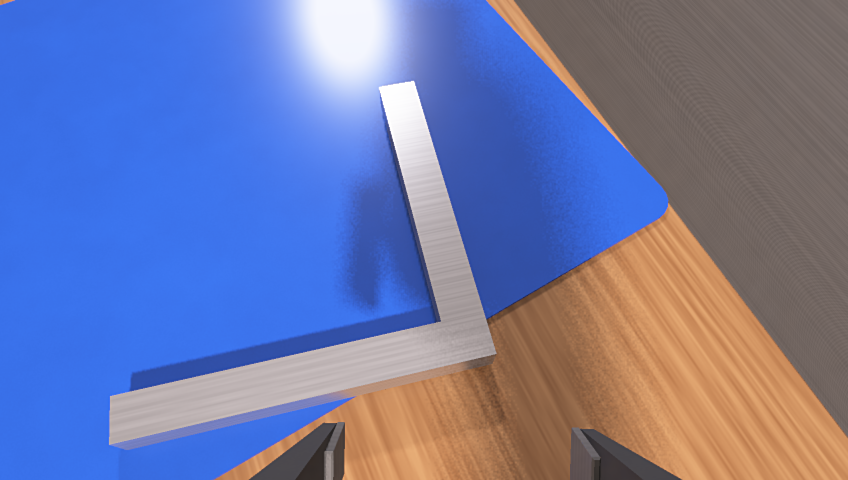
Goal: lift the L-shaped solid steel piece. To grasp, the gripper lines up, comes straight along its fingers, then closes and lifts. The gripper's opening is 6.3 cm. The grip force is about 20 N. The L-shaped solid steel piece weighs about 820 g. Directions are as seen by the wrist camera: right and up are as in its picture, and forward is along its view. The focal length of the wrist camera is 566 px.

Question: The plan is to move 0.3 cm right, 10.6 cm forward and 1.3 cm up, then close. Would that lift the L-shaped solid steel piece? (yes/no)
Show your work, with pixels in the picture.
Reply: Open fingertips: [382, 337] and [517, 340]
Their height above the table: 0.8 cm
Way in: a finger hits the L-shaped solid steel piece at [376, 359].
Answer: no
